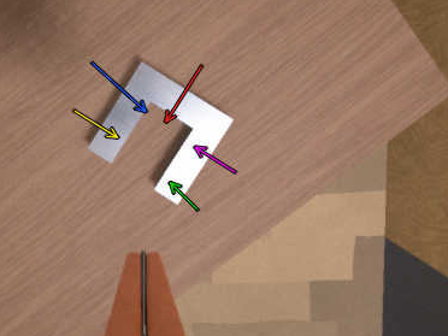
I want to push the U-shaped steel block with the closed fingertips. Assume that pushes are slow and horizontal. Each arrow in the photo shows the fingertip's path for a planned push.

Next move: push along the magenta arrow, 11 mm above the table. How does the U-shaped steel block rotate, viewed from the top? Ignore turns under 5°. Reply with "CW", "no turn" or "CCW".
no turn
